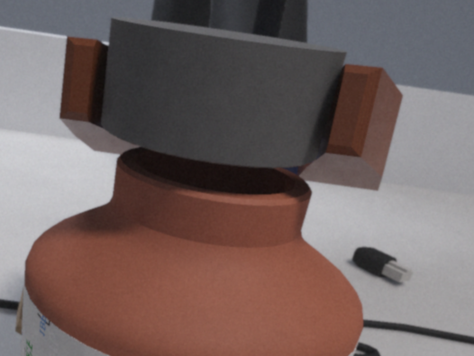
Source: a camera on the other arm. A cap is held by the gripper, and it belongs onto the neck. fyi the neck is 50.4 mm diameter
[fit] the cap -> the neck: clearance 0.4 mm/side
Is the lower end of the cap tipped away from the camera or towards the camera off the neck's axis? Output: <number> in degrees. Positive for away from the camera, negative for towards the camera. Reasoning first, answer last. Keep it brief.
If it were straight, the cap would be seen about 80° from end-on
It's seen about 79° from end-on
Its back end leans 80 - 79 = 1° towards the camera, so its lower end points away from the camera
Final answer: 1
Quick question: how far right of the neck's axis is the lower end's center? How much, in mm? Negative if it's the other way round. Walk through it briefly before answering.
Lower end at [207, 136], neck at [214, 169]
Gap along the axis ≈ 7.5 mm
Pushed straight on, it lands at [202, 166]
Its miss has a component of 12.3 px left
Scale that way ≈ 3.9 px/mm
Offset = 12.3 / 3.9 = 3.2 mm
Final answer: -3.2
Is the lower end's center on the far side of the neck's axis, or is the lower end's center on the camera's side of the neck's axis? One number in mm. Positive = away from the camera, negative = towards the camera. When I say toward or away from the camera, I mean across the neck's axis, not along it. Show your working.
Lower end at [207, 136], neck at [214, 169]
Gap along the axis ≈ 7.5 mm
Pushed straight on, it lands at [202, 166]
Its miss has a component of 0.8 px away from the camera
Scale that way ≈ 0.89 px/mm
Offset = 0.8 / 0.89 = 0.9 mm
Final answer: 0.9
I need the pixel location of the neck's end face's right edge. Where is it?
[308, 185]
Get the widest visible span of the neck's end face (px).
190 px
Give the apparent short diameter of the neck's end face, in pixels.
44 px
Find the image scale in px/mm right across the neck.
3.9
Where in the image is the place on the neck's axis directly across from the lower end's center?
[220, 139]
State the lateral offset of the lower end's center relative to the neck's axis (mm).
3.3 mm
